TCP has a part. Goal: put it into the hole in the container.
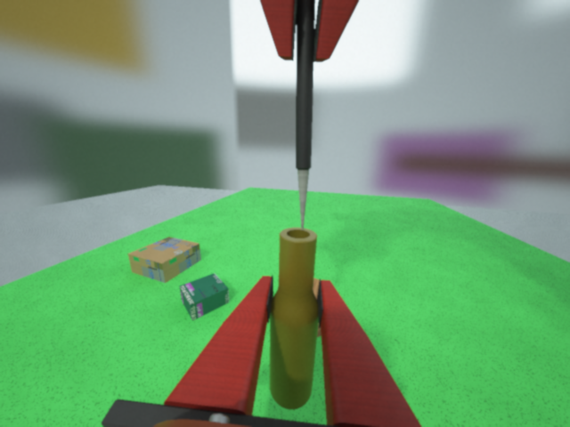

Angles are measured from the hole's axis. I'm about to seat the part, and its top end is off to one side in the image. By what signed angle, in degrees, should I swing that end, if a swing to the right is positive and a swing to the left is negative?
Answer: 2°
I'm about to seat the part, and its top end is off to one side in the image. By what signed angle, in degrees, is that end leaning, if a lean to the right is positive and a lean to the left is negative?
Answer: -2°
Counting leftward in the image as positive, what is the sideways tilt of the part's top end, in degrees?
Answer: 2°
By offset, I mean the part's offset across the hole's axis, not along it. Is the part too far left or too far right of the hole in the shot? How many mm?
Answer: Right, 1.9 mm
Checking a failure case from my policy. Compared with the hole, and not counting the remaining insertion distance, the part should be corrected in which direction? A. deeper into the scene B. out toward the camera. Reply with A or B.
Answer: B
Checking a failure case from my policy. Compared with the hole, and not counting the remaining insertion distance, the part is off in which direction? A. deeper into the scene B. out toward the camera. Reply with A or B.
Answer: A
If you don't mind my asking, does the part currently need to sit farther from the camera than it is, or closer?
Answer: closer
